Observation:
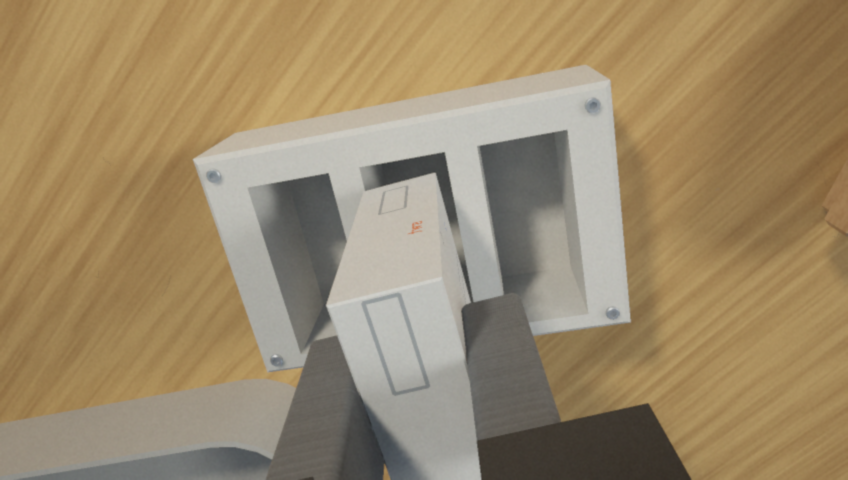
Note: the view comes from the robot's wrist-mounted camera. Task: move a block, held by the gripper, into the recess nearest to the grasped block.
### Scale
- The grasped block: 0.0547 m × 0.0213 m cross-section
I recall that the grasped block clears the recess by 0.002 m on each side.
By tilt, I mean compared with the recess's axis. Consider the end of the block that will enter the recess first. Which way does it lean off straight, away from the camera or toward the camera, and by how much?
Away from the camera, 1.9°

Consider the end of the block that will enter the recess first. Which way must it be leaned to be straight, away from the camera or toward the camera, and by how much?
Toward the camera, 1.9°

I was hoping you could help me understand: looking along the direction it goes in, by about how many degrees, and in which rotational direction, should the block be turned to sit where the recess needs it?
3.9° clockwise

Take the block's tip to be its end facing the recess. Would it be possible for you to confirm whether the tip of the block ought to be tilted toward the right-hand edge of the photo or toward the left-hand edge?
It ought to be tilted toward the right-hand edge.

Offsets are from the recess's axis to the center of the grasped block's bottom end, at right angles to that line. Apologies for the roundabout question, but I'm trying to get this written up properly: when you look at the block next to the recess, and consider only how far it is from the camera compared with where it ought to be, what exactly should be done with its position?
Move it closer to the camera

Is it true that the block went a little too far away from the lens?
Yes

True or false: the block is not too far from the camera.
False

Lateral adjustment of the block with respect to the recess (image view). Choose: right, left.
Left

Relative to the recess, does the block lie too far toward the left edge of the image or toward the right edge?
It lies too far toward the right edge.

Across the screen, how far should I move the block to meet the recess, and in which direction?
1.4 mm to the left
